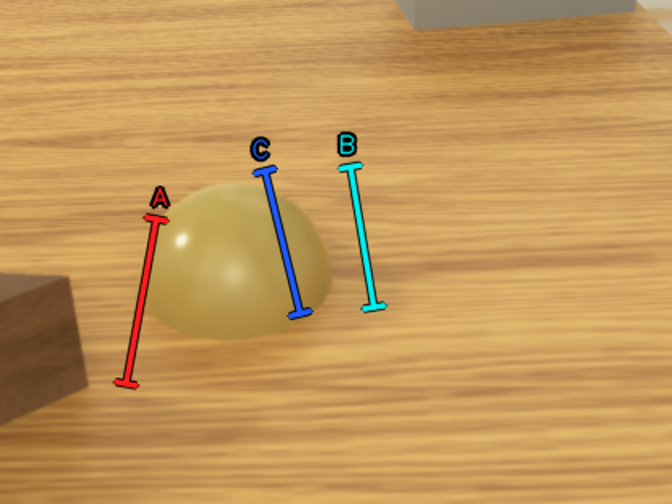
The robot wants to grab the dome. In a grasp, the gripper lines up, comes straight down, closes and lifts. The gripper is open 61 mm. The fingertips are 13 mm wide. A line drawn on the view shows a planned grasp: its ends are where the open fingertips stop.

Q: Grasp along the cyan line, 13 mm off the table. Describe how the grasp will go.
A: The fingers miss it, and close on air.
